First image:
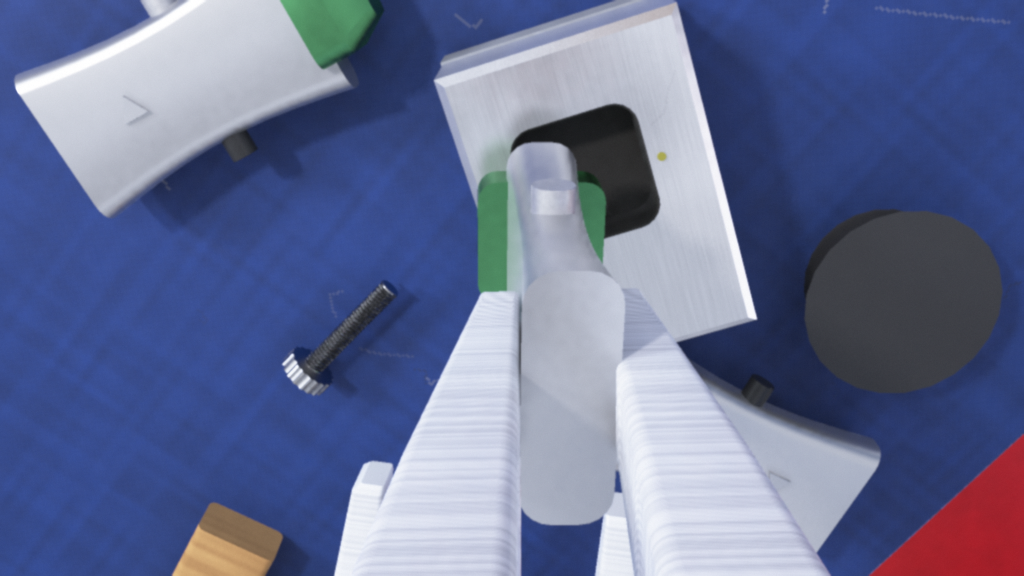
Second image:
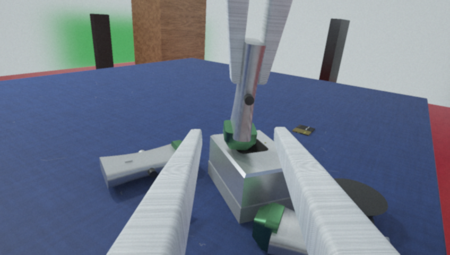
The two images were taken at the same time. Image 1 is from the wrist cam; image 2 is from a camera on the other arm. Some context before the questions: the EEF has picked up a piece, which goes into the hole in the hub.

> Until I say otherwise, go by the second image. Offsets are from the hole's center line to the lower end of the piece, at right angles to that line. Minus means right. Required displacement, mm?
-9 mm

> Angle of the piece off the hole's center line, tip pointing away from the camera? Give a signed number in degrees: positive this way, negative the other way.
+2

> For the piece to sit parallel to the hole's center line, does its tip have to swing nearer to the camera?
yes

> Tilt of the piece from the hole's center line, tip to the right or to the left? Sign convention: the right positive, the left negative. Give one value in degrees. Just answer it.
-3

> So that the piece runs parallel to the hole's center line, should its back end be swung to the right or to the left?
left

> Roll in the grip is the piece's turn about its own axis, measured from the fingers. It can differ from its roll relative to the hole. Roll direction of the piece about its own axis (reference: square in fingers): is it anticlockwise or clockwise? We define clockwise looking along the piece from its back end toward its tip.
clockwise

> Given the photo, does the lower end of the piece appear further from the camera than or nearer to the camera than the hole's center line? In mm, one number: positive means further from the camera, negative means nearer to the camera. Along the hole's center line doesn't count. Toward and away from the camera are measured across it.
-10

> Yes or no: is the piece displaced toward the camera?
Yes

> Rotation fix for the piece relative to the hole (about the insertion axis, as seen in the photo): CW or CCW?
CCW

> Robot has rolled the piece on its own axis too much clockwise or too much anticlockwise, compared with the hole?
clockwise

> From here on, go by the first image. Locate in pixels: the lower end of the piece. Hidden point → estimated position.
(536, 217)

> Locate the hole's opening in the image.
(585, 179)

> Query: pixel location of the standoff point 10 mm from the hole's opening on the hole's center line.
(588, 190)

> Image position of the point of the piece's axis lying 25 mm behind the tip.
(543, 257)

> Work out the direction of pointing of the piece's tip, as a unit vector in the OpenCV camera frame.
[-0.03, -0.38, 0.93]

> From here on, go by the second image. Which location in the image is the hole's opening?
(248, 145)

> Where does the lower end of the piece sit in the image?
(237, 145)

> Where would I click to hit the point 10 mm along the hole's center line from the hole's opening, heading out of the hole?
(249, 134)

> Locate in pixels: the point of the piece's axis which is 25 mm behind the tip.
(241, 118)

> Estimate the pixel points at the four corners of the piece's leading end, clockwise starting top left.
(227, 140), (245, 141), (248, 150), (228, 149)

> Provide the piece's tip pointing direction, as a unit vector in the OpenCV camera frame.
[-0.11, 0.91, 0.41]

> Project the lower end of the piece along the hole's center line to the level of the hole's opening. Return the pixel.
(237, 148)

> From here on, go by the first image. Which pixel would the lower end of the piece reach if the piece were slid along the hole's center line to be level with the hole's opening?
(536, 213)

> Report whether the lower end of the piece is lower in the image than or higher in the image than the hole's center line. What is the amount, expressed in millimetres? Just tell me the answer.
8 mm lower
